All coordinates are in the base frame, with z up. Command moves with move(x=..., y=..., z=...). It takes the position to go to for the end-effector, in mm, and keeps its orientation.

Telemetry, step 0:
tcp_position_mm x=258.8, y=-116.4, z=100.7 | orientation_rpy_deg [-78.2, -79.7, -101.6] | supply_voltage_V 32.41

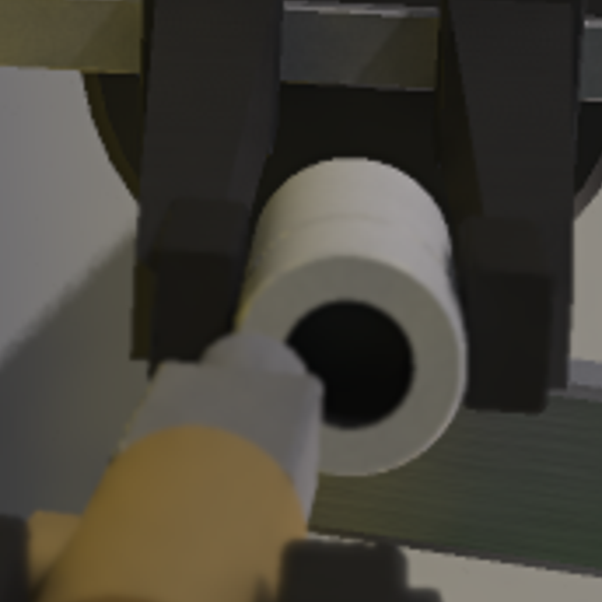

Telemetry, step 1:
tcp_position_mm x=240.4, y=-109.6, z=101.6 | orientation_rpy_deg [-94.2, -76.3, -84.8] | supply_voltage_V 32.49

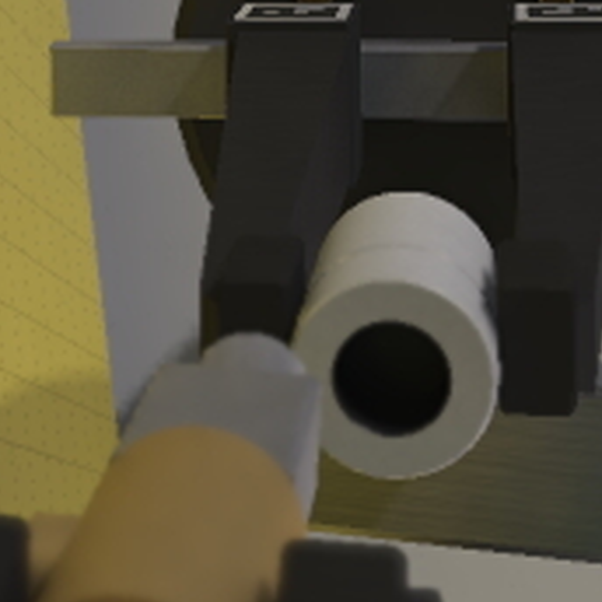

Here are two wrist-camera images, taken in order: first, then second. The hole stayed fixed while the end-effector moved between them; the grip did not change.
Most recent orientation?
[-94.2, -76.3, -84.8]
